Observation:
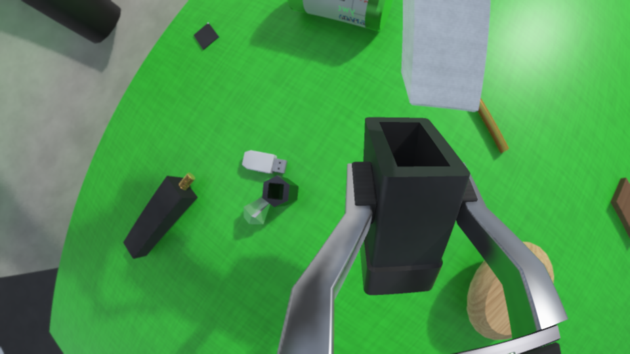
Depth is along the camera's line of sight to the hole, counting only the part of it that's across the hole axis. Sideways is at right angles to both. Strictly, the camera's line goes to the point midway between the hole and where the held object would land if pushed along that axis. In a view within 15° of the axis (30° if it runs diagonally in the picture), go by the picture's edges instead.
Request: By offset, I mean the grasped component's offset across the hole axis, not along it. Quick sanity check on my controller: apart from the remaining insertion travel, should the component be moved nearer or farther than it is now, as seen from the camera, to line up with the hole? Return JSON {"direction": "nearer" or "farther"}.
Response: {"direction": "farther"}

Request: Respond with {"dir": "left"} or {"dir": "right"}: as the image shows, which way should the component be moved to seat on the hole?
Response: {"dir": "left"}

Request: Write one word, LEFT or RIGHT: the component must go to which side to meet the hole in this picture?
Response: LEFT
